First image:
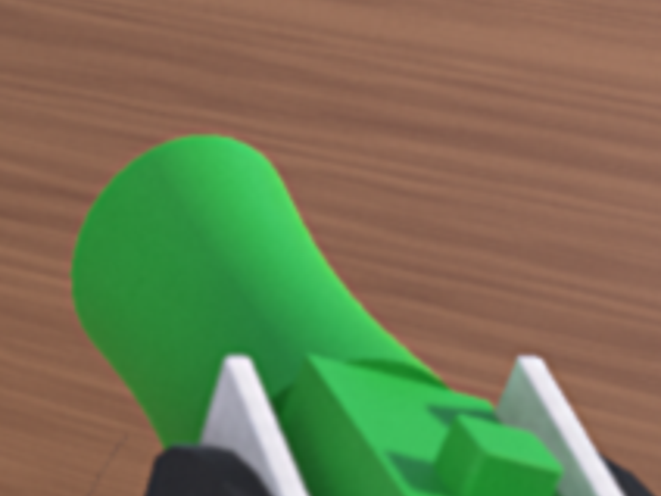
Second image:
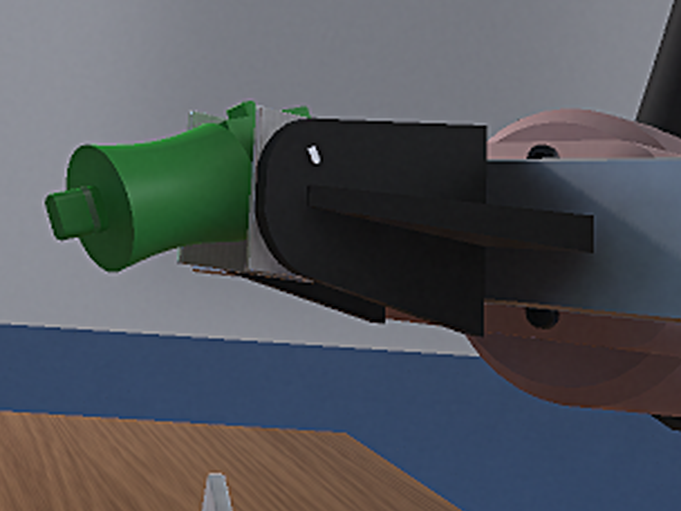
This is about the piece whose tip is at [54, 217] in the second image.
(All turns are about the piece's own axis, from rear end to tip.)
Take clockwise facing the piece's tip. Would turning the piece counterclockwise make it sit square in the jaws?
no

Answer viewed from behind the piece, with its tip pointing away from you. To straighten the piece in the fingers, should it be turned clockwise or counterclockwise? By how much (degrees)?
counterclockwise, 16 degrees

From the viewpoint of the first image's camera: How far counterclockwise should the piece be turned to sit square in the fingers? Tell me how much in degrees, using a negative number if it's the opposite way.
+16

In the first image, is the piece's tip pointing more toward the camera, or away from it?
away
